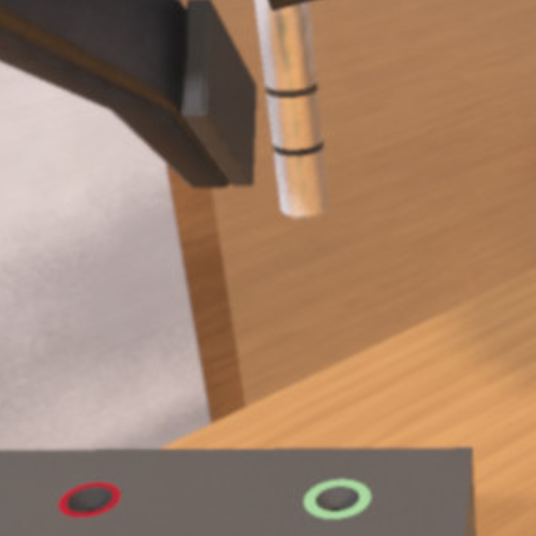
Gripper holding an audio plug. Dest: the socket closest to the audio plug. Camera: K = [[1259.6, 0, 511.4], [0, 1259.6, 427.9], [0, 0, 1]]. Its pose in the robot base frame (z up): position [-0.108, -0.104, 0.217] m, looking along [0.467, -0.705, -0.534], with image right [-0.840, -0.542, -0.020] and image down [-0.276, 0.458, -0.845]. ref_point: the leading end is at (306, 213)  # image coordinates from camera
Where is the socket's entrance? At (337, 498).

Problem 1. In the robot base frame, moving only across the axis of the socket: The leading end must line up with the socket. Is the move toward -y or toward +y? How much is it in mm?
+y, 3.4 mm
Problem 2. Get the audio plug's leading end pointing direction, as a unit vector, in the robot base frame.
[0.00, 0.00, -1.00]
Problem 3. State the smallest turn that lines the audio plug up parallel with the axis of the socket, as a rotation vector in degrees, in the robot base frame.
[0, 0, 0]
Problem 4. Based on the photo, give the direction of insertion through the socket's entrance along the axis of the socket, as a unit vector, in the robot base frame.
[0.00, 0.00, -1.00]
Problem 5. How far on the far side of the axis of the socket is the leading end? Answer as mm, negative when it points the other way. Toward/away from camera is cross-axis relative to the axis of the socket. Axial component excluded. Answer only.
4.4
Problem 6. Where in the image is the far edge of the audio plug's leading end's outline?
(305, 207)
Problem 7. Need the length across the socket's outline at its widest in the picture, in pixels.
45 px
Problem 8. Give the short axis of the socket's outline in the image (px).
25 px
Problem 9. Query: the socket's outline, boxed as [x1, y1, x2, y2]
[315, 486, 359, 511]
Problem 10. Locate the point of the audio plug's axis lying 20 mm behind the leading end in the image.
(289, 62)
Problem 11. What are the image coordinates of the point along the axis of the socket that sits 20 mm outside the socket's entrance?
(324, 381)
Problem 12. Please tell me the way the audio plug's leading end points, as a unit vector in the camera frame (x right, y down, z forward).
[0.02, 0.85, 0.53]
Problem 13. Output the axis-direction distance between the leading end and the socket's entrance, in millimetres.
43.2 mm
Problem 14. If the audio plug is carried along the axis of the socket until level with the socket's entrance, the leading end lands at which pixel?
(336, 481)
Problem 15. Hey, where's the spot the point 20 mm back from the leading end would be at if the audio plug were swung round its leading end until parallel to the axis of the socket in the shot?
(289, 62)
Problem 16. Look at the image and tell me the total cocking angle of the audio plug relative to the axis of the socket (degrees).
0°
